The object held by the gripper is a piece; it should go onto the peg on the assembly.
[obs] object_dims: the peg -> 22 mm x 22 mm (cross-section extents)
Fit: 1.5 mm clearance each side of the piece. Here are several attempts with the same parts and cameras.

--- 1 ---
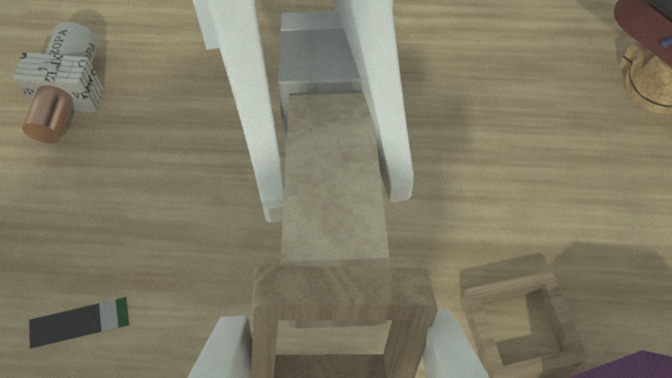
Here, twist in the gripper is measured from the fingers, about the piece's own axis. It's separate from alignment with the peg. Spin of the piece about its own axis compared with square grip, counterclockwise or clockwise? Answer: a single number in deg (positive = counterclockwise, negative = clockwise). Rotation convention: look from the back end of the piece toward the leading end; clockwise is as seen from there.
-8
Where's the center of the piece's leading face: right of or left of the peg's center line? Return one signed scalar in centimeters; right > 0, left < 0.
-0.07
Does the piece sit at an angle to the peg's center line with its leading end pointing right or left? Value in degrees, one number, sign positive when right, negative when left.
-3
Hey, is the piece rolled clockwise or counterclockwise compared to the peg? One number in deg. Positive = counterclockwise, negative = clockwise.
-8
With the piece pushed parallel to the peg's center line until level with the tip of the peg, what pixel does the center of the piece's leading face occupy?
(333, 306)

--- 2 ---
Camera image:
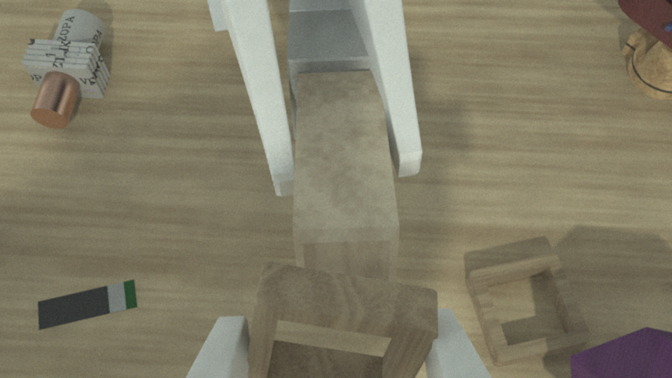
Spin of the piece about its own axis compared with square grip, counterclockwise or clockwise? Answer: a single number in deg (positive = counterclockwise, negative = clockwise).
-11
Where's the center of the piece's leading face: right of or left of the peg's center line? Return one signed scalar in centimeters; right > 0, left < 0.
-0.25
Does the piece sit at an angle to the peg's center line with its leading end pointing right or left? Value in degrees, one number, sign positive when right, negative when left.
6
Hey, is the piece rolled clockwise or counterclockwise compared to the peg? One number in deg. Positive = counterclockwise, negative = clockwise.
-11
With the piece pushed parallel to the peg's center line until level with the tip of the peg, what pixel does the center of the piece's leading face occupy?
(336, 284)

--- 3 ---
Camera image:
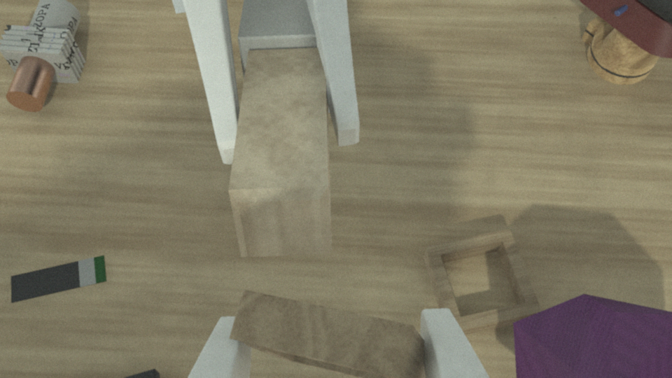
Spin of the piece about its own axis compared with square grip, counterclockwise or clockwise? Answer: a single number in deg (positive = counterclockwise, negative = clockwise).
13
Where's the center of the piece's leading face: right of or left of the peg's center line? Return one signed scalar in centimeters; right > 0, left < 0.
1.35
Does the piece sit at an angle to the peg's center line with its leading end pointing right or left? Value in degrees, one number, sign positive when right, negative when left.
14
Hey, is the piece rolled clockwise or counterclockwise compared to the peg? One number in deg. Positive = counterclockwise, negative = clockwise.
8
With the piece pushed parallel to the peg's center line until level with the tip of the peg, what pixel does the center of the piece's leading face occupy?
(340, 240)

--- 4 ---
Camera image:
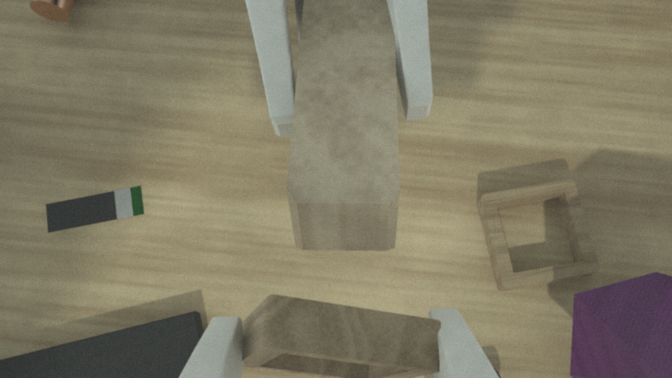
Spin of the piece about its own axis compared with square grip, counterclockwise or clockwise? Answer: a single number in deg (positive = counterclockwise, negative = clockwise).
-17
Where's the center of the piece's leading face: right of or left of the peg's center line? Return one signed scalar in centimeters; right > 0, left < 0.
-0.14
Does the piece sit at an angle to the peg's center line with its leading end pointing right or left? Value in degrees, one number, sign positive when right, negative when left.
3
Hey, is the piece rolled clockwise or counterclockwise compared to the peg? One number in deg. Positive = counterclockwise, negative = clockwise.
-19
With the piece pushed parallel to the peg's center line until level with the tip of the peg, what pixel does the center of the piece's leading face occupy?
(336, 258)

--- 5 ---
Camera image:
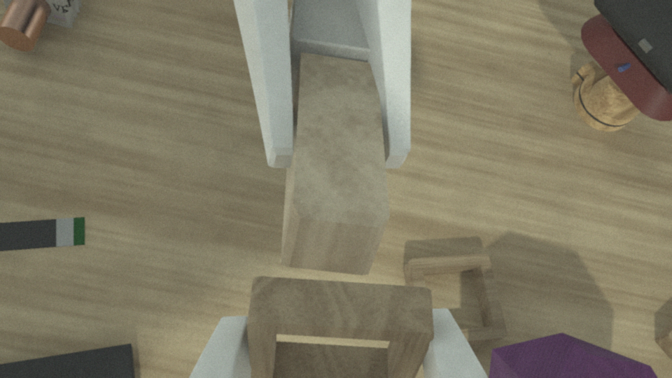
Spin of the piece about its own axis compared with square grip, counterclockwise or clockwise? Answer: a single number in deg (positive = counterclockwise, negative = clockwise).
-6
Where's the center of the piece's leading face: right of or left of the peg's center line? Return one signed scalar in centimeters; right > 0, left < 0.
0.06
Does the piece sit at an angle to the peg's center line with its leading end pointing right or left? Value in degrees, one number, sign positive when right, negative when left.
2
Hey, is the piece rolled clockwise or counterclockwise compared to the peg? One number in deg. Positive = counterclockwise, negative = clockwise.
6
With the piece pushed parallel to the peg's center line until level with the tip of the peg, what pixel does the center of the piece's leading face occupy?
(335, 243)

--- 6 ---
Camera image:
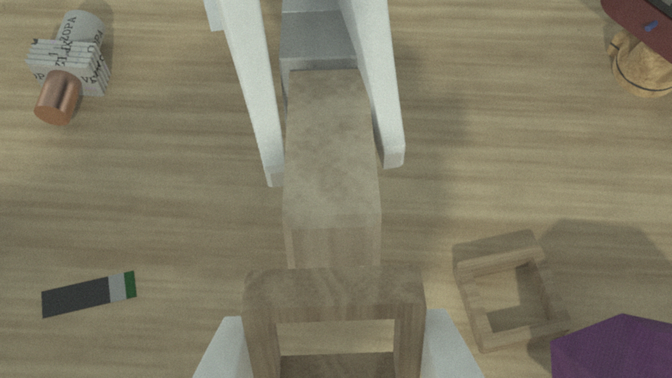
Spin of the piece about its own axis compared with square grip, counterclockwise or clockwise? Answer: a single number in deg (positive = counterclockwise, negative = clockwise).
0
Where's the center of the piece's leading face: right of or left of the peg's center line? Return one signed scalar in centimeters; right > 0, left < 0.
0.00
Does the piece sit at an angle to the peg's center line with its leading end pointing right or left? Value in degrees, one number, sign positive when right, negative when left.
0
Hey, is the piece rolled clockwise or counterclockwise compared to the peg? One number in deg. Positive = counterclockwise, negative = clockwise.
0
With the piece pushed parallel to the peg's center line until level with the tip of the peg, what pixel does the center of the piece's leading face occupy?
(333, 255)

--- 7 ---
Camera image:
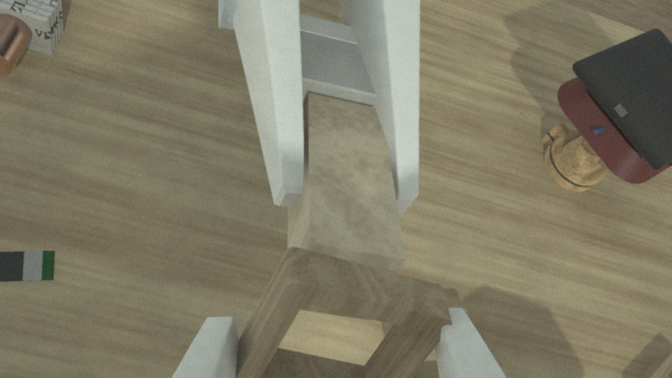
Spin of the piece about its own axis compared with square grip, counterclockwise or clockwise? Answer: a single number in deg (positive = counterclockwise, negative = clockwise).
-25
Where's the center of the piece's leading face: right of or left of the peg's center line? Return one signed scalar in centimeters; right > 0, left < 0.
-0.23
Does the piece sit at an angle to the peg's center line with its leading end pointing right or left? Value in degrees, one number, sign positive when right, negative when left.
-2
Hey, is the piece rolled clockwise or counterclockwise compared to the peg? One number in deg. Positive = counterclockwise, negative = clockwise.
-7
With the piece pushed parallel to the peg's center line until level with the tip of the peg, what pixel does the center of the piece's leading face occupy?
(333, 278)
